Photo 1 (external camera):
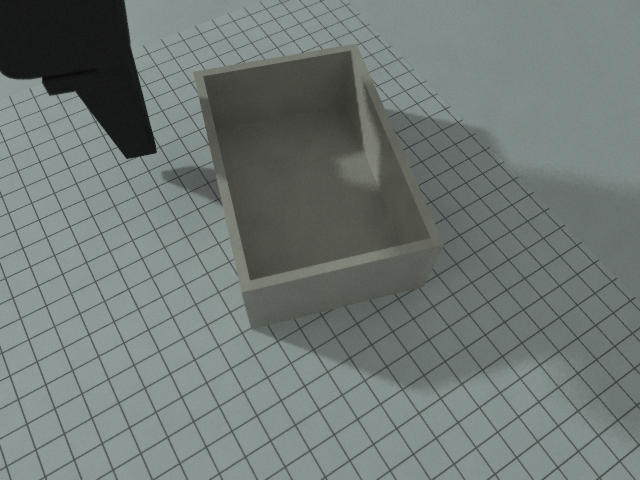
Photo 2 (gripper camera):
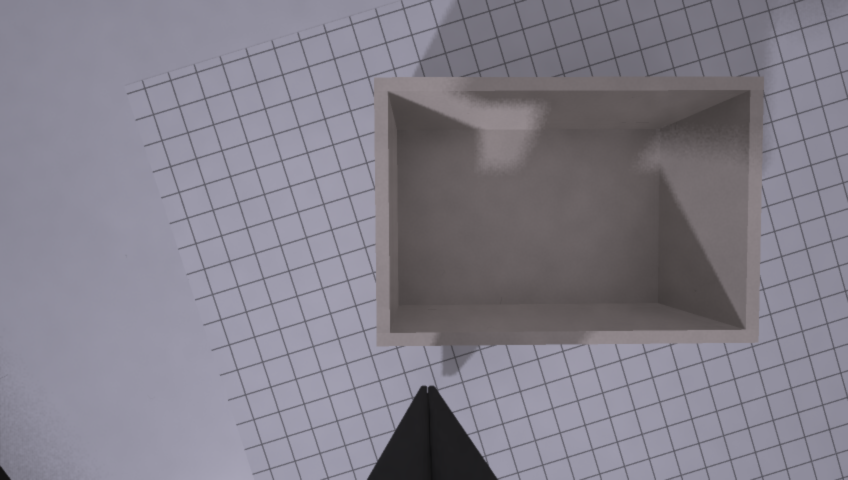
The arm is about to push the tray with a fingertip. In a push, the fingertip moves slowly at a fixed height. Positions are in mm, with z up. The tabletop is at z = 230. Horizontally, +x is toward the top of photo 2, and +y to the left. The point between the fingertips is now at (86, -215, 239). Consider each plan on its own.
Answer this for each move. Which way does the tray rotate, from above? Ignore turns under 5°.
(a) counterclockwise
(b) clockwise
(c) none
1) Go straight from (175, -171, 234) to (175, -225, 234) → b
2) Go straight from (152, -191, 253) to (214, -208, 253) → b
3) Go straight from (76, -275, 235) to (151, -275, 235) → a
